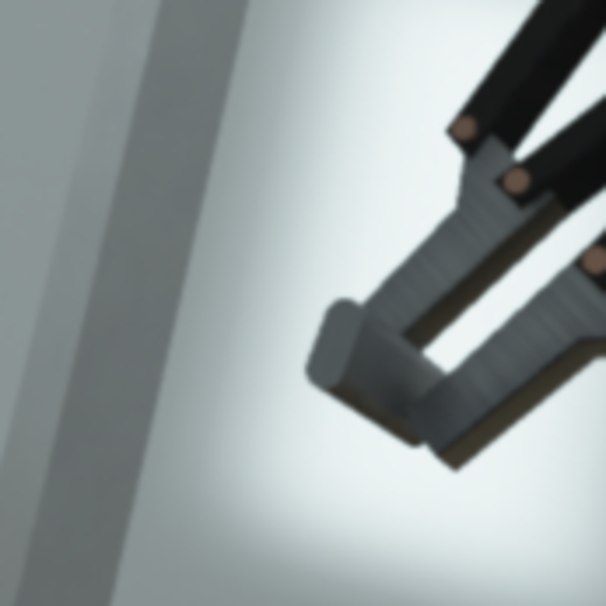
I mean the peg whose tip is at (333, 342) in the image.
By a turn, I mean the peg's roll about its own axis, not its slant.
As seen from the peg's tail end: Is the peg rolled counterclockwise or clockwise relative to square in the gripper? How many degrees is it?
29.2° clockwise
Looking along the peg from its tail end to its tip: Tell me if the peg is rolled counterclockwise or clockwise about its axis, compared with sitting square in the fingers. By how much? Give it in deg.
29.2° clockwise
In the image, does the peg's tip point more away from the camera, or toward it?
toward
